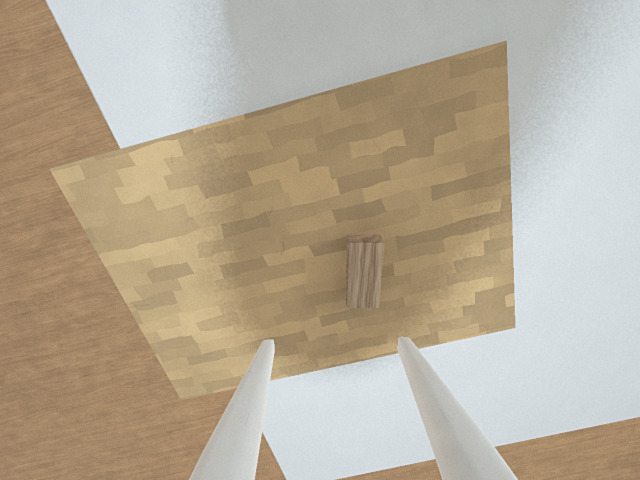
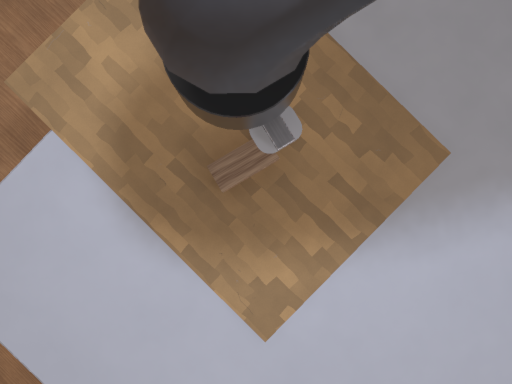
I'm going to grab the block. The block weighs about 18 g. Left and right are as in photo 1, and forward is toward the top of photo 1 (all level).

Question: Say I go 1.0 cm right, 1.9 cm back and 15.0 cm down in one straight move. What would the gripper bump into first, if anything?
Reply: The block
